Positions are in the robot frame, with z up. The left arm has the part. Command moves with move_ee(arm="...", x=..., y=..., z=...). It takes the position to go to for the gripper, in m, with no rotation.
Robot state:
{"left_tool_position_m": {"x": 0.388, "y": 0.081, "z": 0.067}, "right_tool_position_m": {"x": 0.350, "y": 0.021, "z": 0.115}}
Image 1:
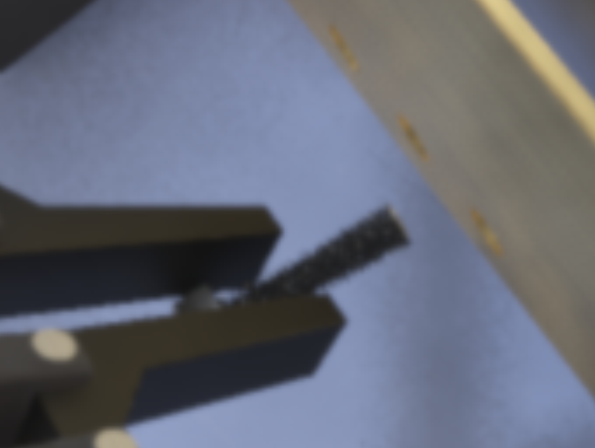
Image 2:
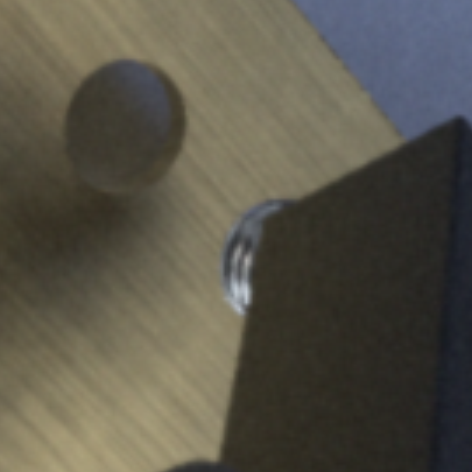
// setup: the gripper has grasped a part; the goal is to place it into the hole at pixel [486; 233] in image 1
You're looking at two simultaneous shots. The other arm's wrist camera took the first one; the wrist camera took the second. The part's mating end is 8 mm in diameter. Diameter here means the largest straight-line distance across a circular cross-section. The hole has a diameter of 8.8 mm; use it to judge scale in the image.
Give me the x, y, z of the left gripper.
{"x": 0.388, "y": 0.081, "z": 0.067}
